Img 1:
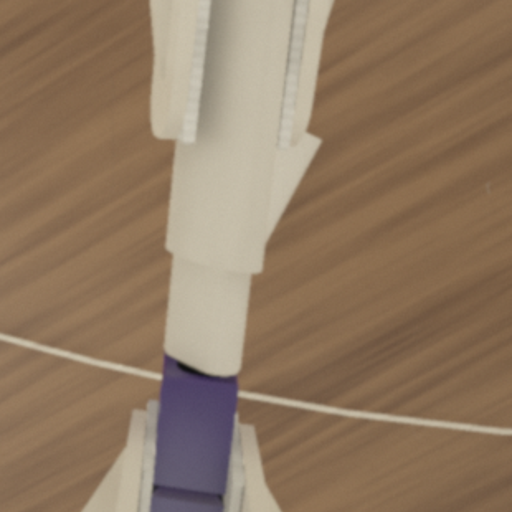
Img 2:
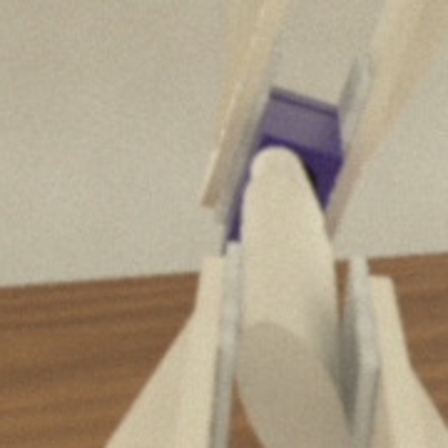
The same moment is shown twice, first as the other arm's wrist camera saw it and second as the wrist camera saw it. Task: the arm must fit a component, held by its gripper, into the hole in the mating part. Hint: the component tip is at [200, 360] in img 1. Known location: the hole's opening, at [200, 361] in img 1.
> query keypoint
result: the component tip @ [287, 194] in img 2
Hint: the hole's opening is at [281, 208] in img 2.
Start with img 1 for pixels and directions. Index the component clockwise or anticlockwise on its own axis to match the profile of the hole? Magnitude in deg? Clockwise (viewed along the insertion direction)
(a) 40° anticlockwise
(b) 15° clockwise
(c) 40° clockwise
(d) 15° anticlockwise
c
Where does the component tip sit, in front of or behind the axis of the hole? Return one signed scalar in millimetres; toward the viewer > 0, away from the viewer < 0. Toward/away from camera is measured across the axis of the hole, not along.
2.4
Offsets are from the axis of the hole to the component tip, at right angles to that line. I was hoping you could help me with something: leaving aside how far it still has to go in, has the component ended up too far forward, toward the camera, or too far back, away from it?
forward
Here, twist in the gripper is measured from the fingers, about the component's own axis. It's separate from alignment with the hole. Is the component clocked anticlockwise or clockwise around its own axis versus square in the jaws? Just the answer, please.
anticlockwise
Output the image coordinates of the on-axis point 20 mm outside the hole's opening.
[215, 229]
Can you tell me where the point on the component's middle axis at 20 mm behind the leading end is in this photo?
[215, 226]
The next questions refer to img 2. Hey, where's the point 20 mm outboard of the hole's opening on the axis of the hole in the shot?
[280, 272]
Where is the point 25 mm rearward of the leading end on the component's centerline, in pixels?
[289, 274]
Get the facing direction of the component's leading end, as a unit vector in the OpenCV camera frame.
[0.19, -0.24, 0.95]
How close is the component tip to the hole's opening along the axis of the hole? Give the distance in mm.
0.9 mm
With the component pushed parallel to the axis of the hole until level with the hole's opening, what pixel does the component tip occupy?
[287, 191]
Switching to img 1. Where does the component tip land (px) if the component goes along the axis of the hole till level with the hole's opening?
[200, 366]
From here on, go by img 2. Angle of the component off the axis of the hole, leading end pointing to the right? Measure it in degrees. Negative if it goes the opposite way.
0
